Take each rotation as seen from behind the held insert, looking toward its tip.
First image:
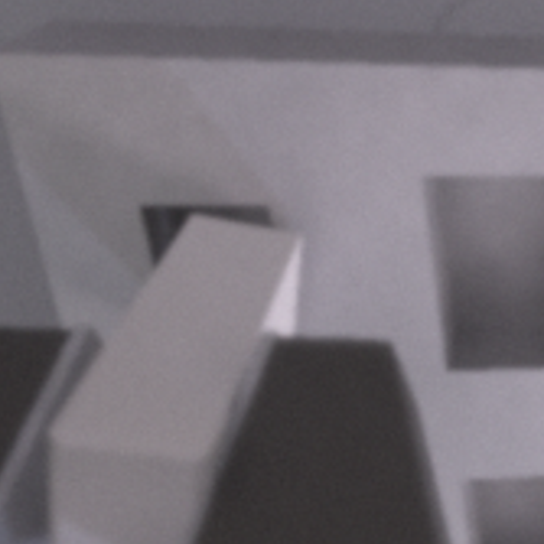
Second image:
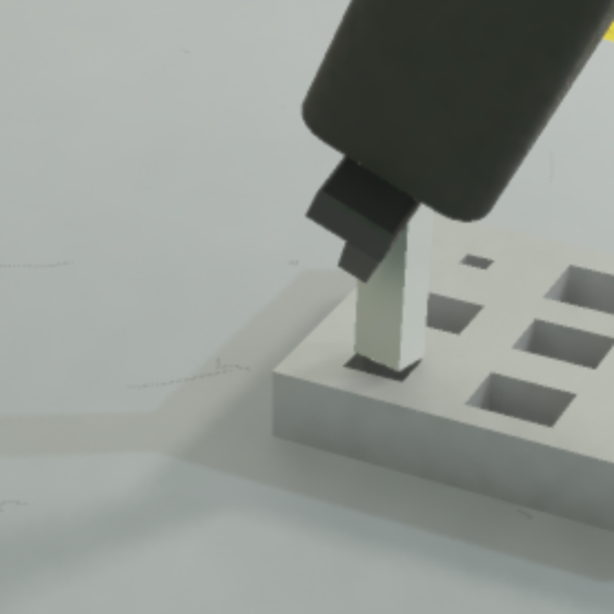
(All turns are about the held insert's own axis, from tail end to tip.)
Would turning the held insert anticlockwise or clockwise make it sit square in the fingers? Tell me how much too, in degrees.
anticlockwise, 14°
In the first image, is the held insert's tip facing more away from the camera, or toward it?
away
